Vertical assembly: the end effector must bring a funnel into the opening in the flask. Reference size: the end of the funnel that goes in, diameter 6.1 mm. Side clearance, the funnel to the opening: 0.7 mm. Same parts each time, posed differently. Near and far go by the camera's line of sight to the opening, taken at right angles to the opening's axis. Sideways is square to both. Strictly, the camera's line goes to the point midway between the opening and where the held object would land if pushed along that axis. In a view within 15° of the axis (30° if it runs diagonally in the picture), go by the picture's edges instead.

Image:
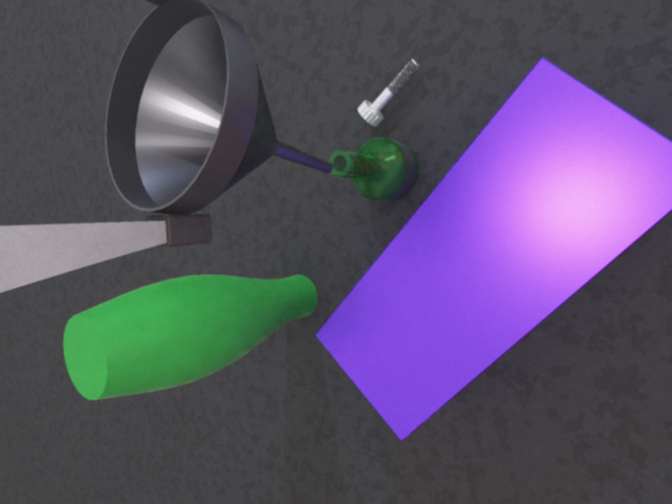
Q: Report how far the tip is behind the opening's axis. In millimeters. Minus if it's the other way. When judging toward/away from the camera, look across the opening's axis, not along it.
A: 2.4
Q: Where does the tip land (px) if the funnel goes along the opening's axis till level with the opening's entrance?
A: (334, 168)
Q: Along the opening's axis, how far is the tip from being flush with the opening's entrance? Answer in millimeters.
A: 4.9 mm

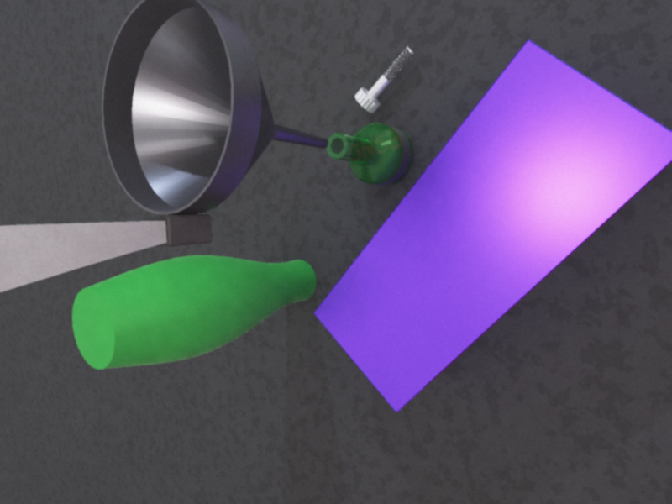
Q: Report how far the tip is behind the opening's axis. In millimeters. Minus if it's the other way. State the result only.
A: 0.0
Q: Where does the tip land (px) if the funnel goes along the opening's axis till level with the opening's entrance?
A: (337, 145)
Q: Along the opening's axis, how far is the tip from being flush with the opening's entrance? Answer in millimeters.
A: 10.7 mm

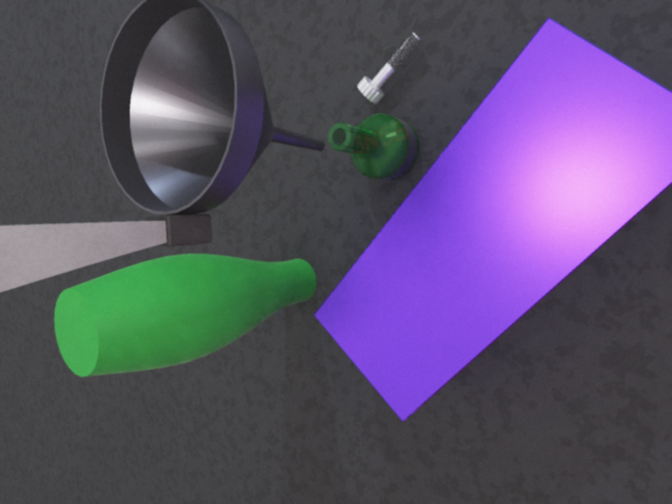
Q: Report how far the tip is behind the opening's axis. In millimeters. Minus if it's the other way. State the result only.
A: 8.5
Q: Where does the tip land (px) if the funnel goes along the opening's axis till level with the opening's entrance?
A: (321, 145)
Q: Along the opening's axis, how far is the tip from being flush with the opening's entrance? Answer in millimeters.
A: 0.7 mm

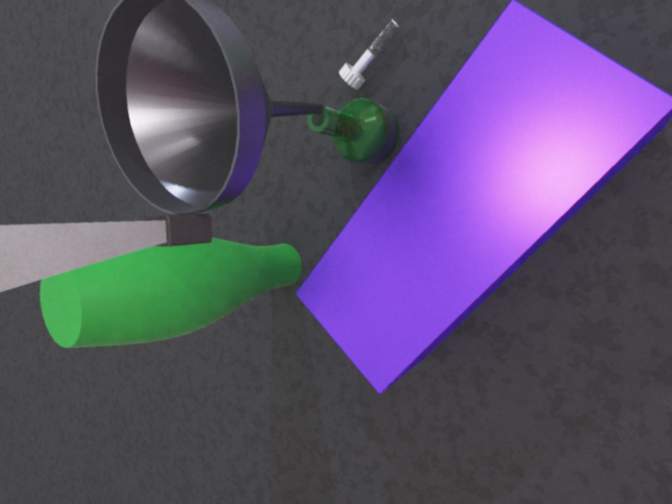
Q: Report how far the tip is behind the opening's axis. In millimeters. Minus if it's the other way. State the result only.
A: -0.9
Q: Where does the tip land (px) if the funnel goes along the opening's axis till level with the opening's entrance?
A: (322, 109)
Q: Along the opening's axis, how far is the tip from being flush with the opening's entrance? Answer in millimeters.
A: 2.5 mm

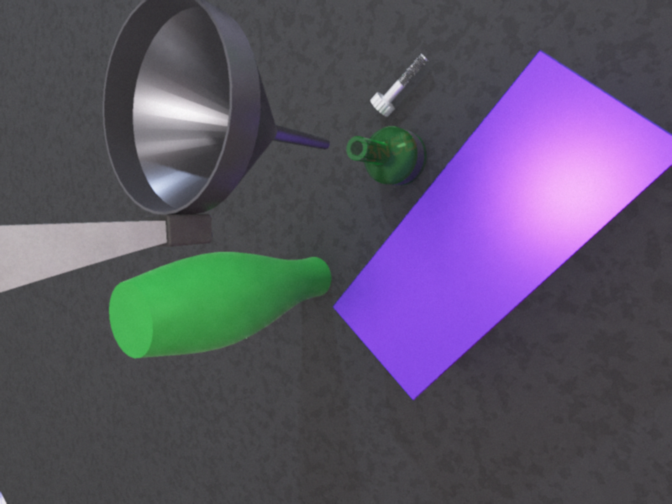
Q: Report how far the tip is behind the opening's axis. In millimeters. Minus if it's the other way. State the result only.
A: 0.8
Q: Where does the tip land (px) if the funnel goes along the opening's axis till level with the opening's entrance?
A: (354, 150)
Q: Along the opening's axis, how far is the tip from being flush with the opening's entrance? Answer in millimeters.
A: 26.0 mm

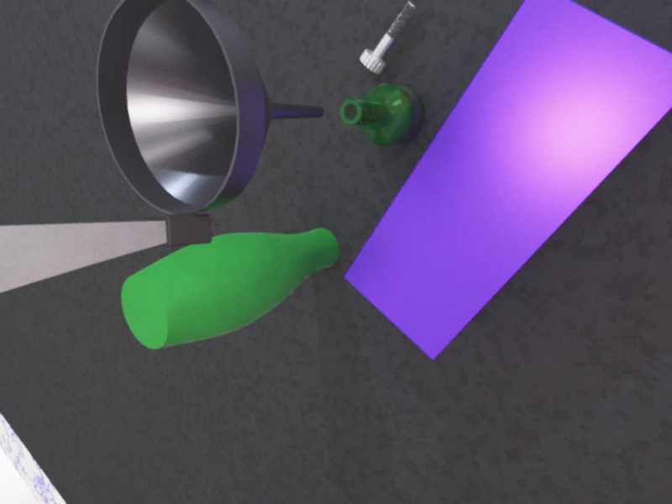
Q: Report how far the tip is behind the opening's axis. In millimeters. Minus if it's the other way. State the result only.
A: 4.4
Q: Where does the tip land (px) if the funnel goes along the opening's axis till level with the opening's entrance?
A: (342, 113)
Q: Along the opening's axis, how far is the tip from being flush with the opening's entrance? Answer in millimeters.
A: 19.8 mm

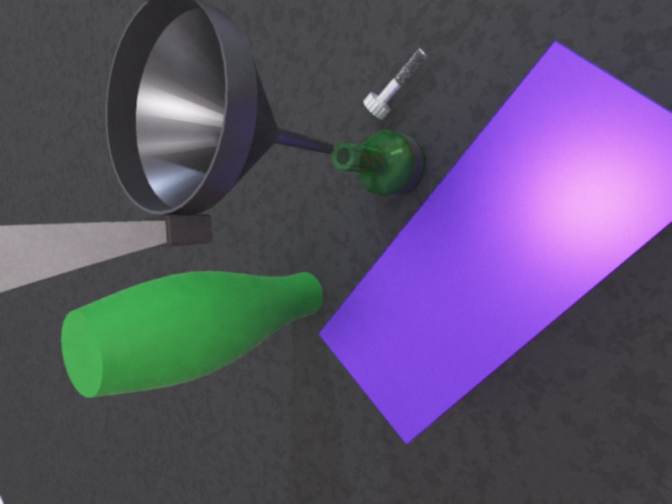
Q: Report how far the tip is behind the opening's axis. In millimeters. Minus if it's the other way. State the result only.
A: 7.9
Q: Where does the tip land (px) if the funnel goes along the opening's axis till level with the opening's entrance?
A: (330, 148)
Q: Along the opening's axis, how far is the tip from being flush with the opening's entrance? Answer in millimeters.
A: 0.2 mm

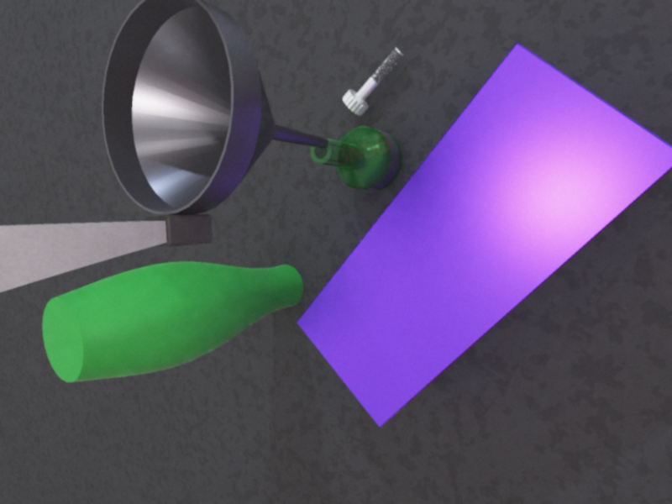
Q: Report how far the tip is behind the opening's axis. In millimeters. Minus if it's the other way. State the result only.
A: -1.2
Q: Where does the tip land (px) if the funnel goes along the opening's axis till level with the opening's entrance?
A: (324, 143)
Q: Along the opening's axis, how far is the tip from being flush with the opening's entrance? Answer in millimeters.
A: 0.1 mm
